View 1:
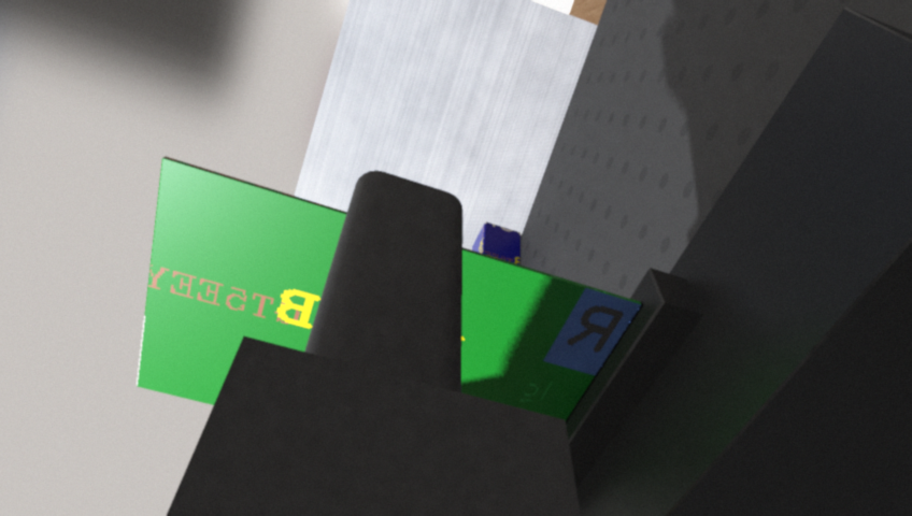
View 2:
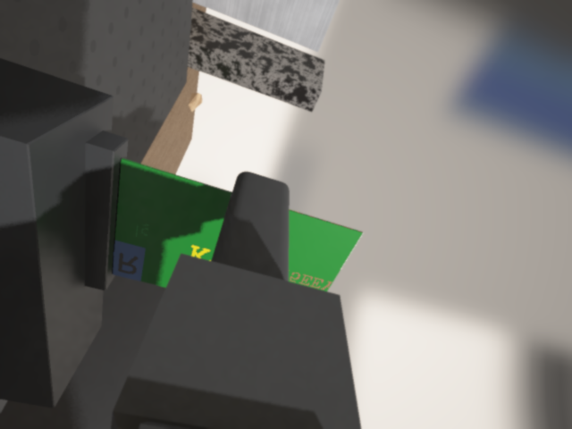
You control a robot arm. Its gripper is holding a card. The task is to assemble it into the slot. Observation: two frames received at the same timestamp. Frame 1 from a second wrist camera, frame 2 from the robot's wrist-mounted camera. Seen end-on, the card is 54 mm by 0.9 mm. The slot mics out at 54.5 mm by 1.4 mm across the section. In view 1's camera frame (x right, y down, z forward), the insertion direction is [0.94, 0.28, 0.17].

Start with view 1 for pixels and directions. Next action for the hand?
It's lined up and straight, so guide it straight in.
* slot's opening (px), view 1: [578, 401]
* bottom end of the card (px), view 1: [577, 401]
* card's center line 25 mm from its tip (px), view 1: [463, 370]
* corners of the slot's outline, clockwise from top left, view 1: [639, 304], [641, 308], [528, 481], [528, 476]
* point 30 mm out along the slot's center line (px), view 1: [440, 364]
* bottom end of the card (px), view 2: [116, 223]
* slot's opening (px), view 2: [116, 222]
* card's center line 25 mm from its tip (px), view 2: [185, 241]
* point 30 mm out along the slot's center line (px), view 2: [197, 244]
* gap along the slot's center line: 0.0002 m
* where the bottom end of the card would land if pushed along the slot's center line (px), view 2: [116, 222]
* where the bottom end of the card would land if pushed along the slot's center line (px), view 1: [578, 401]
